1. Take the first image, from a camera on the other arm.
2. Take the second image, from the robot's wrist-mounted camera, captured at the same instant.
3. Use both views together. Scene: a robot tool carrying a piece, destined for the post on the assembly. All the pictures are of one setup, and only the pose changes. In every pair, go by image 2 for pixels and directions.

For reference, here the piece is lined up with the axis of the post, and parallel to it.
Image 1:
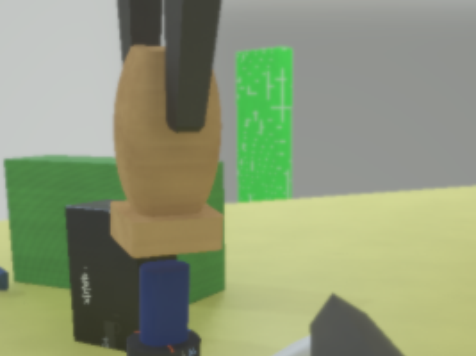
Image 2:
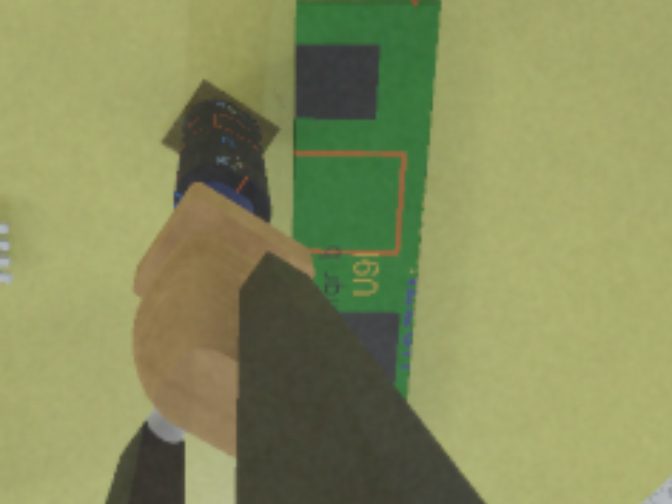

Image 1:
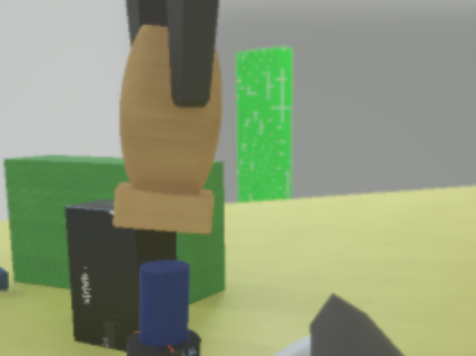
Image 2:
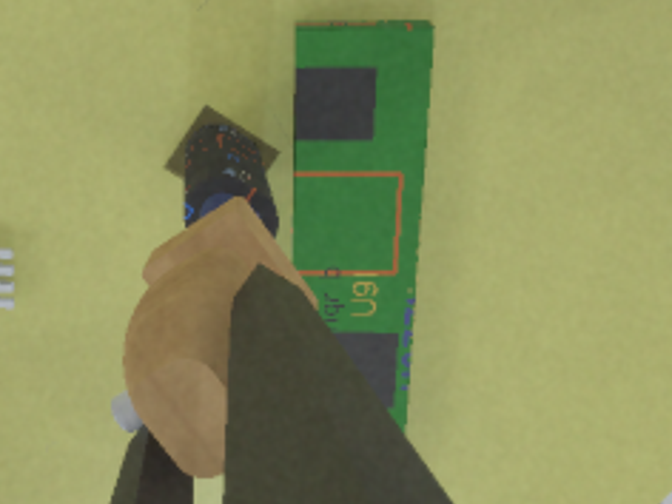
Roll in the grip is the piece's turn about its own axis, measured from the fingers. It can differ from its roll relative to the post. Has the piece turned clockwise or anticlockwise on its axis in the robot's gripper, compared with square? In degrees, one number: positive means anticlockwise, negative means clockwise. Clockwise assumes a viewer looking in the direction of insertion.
-21
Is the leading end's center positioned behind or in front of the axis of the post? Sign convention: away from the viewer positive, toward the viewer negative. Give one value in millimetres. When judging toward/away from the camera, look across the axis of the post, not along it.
1
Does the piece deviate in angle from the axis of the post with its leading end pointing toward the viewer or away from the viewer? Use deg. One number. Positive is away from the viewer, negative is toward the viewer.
-2
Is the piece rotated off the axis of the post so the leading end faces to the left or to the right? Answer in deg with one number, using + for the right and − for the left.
9
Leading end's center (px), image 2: (234, 277)
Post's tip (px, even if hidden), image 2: (235, 251)

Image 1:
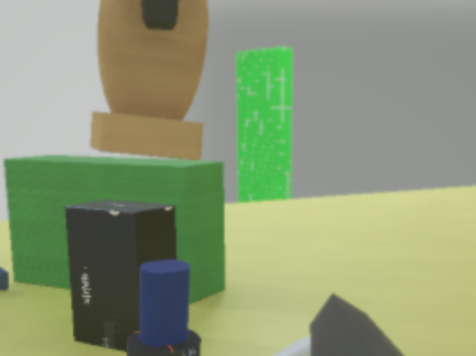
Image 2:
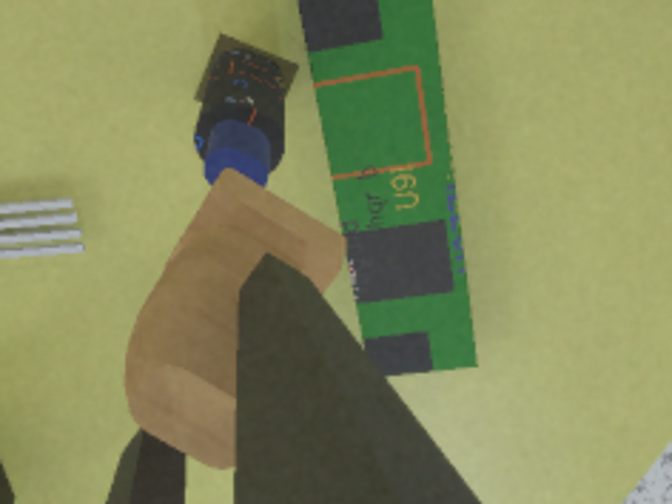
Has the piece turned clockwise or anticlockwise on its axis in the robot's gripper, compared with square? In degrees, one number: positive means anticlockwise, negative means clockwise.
3
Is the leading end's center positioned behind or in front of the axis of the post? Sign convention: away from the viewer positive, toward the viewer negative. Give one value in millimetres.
2
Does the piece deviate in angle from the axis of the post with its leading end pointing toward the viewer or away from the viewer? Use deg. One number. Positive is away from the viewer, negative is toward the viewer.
-5
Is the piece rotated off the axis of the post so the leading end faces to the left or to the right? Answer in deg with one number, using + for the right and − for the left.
8
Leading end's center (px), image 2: (258, 245)
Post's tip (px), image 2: (235, 173)

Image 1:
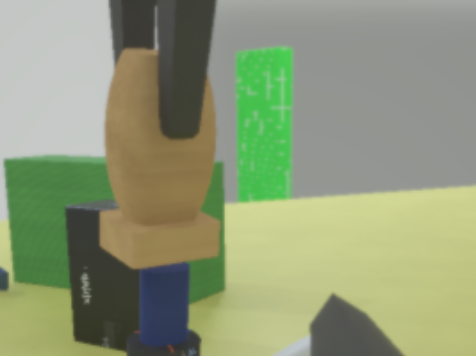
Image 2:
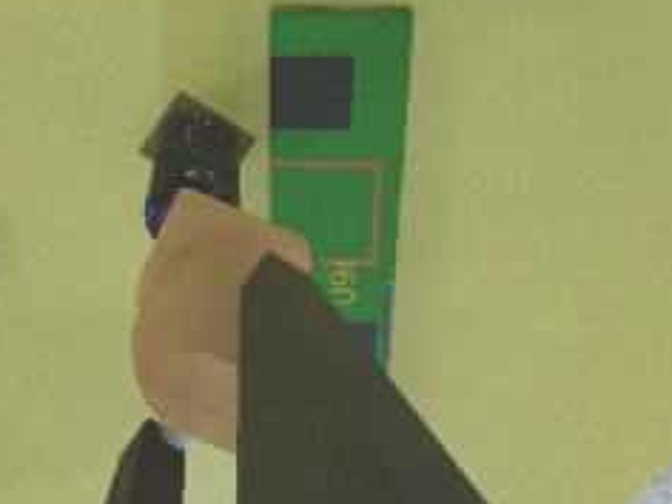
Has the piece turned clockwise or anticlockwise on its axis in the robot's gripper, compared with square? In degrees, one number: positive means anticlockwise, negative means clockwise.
9
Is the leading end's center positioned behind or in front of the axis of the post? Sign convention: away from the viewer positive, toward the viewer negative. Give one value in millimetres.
-3
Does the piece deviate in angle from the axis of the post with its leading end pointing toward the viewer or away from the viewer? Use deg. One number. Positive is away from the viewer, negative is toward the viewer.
0
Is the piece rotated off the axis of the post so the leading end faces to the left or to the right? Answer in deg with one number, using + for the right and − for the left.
0
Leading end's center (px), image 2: (222, 261)
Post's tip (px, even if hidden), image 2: (189, 260)
